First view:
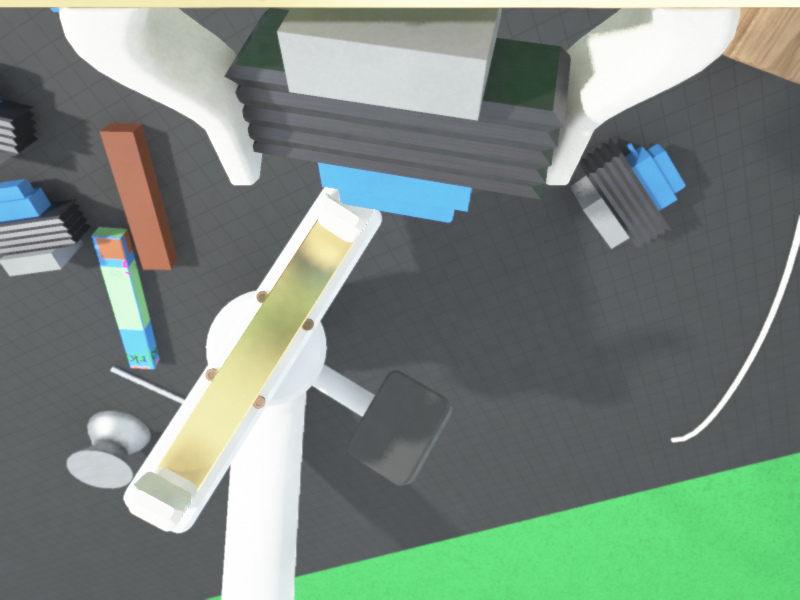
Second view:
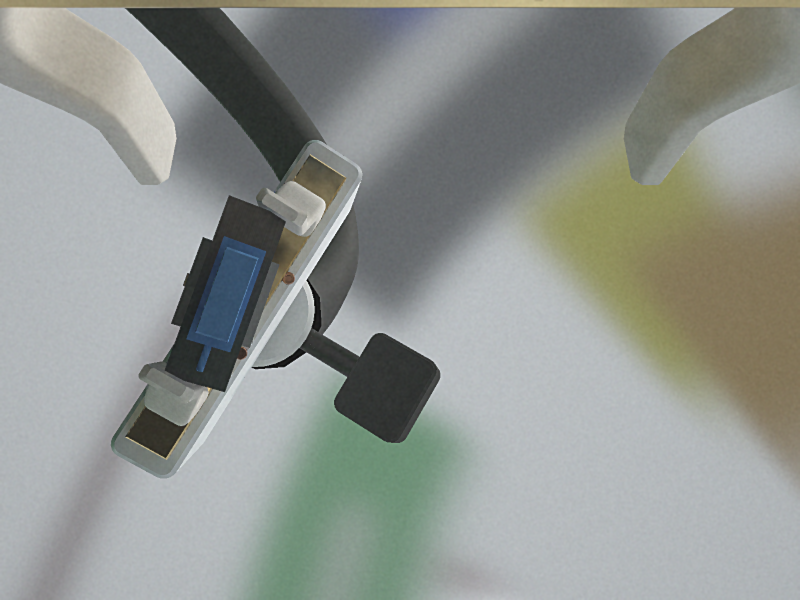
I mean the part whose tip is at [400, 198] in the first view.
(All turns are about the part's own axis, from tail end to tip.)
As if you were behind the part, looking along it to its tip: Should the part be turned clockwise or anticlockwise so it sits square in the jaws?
Anticlockwise

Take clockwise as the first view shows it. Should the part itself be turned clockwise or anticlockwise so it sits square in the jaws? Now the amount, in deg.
Anticlockwise, 12.8°

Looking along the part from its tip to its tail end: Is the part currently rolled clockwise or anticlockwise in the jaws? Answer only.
Anticlockwise

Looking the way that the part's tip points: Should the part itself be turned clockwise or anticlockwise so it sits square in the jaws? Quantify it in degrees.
Anticlockwise, 12.8°

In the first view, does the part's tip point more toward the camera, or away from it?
Away
